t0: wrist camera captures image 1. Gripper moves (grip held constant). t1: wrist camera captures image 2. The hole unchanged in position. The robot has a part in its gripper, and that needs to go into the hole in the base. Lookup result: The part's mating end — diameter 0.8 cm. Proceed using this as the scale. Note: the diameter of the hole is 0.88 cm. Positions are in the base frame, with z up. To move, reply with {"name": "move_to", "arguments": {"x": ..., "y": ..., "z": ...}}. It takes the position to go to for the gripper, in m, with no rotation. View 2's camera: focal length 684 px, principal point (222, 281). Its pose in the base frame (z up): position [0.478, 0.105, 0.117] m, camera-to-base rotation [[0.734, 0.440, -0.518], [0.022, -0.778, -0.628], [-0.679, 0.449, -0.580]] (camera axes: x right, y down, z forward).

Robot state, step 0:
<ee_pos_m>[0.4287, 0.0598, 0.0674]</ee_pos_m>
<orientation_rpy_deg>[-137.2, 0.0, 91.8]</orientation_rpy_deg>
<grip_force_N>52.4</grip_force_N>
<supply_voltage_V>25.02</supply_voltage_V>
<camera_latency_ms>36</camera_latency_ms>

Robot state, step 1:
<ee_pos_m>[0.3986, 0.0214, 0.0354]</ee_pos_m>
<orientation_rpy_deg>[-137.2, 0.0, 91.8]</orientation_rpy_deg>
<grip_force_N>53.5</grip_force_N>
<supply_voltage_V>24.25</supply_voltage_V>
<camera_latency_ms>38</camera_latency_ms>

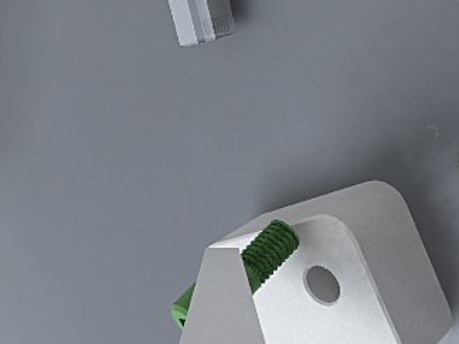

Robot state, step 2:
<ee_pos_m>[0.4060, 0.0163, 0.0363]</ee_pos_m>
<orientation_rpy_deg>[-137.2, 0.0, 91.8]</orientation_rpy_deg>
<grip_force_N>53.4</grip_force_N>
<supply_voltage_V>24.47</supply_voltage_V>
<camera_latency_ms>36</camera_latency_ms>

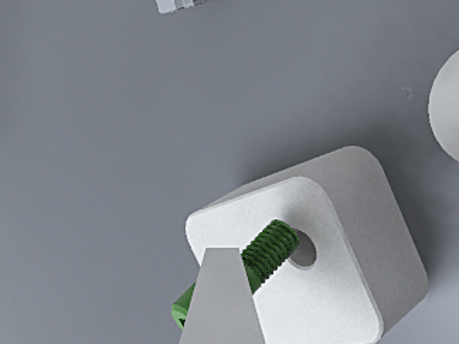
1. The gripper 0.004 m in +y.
{"name": "move_to", "arguments": {"x": 0.4060, "y": 0.0203, "z": 0.0363}}
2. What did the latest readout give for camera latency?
36 ms
